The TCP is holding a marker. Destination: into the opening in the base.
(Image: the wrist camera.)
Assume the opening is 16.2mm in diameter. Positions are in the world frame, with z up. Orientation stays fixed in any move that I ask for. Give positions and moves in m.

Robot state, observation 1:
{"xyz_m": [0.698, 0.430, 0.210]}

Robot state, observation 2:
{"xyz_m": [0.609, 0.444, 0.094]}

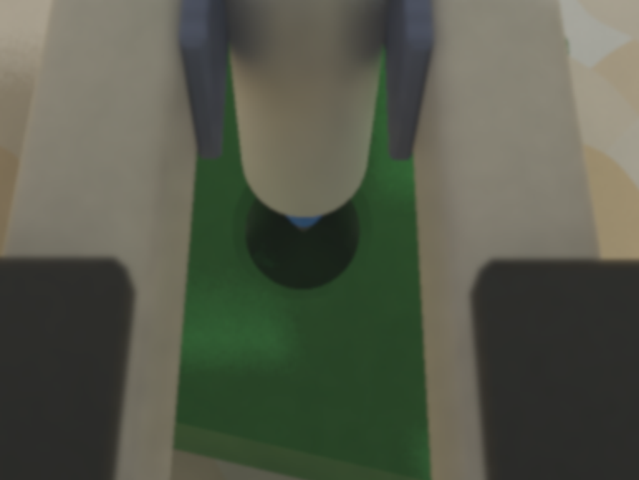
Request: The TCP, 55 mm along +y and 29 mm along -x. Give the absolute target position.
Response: [0.580, 0.499, 0.094]
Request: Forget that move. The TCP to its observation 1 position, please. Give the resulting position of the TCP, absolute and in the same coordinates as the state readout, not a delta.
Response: [0.698, 0.430, 0.210]
